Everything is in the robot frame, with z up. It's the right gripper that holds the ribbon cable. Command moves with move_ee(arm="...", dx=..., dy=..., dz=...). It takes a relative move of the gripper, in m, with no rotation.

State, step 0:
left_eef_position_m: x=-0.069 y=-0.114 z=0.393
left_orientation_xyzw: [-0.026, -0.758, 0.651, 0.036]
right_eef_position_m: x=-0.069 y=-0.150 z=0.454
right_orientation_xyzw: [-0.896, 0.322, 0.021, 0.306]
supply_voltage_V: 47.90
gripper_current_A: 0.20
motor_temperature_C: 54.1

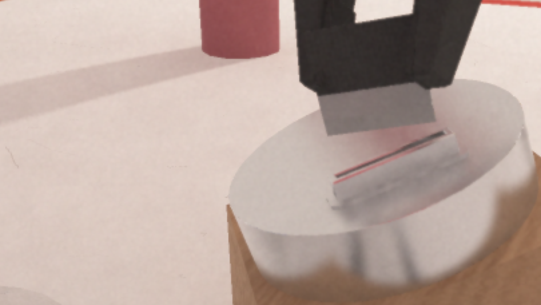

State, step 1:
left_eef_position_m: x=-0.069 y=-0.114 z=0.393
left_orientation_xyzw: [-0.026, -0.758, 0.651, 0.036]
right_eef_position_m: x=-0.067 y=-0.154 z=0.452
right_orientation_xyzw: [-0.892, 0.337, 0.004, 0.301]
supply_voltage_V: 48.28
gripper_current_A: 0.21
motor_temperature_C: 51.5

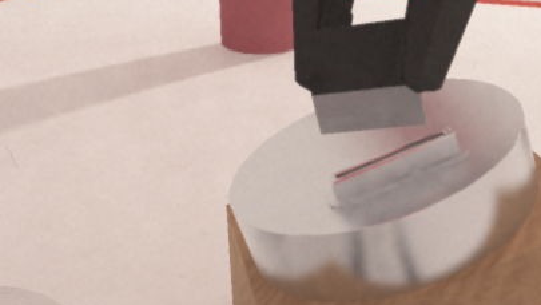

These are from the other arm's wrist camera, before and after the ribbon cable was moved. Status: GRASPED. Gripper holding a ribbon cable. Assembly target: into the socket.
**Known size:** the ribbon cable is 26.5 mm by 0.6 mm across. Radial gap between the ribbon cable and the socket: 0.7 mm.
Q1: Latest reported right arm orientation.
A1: [-0.892, 0.337, 0.004, 0.301]
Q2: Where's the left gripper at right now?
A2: x=-0.069 y=-0.114 z=0.393
